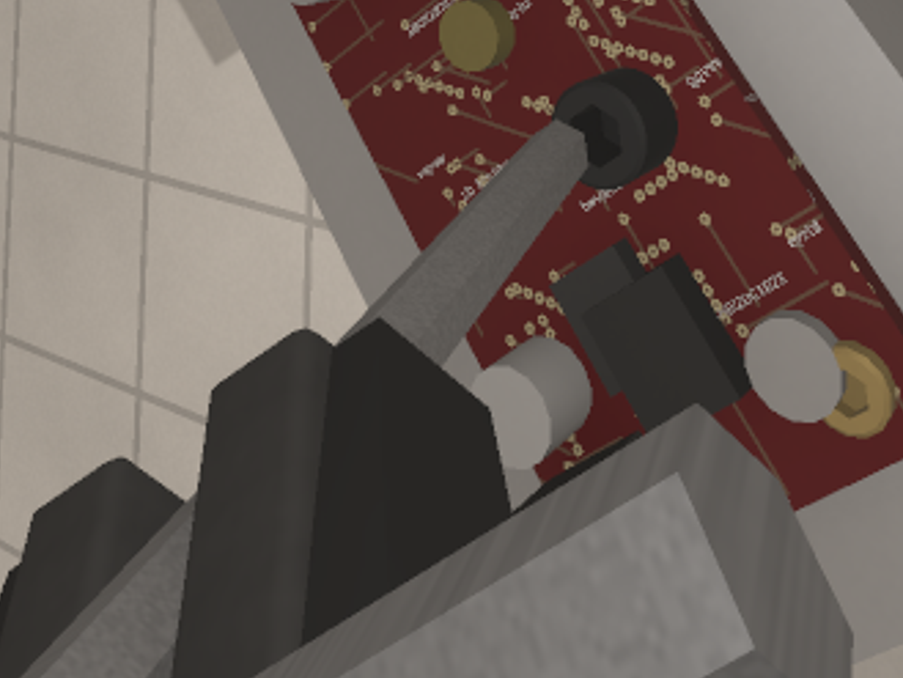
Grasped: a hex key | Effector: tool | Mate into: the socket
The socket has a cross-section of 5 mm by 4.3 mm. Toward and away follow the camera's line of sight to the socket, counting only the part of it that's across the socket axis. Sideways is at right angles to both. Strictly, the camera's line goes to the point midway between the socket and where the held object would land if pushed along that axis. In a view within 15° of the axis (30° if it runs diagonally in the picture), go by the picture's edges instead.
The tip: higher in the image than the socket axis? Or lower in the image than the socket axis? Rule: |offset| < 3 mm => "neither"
neither
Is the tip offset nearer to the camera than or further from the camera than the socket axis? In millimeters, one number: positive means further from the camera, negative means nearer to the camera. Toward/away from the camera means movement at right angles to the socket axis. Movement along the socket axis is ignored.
-1.1
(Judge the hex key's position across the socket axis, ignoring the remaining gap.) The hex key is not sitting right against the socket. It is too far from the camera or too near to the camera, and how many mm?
Too near to the camera, by 1.1 mm.
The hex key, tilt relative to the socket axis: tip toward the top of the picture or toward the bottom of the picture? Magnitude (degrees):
up, 8°
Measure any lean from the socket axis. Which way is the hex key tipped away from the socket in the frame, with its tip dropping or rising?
rising
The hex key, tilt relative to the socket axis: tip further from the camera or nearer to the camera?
further
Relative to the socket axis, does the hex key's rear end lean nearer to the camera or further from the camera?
nearer
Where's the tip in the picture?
(561, 149)
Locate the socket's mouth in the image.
(595, 136)
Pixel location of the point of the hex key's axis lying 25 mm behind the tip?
(459, 271)
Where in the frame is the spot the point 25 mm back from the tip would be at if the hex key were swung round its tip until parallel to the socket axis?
(358, 245)
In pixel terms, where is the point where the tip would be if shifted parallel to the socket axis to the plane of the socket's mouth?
(605, 129)
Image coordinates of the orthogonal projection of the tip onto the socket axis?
(550, 157)
